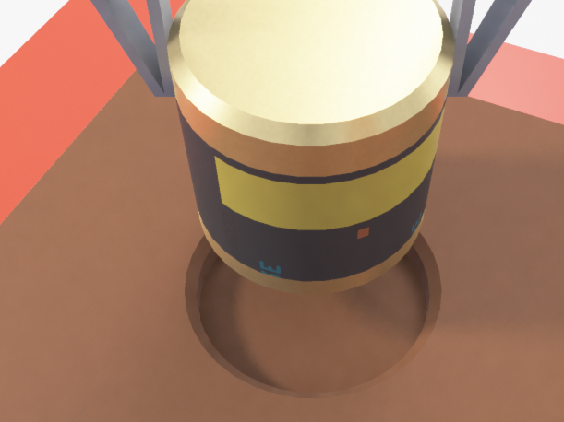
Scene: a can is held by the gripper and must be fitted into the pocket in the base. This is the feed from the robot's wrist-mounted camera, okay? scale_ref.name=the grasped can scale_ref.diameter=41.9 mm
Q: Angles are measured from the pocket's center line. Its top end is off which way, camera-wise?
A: Toward the camera.
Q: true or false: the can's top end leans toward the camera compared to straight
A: true
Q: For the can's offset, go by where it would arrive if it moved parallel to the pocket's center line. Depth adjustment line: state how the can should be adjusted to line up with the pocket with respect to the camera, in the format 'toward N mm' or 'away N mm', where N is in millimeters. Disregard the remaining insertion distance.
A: toward 11 mm
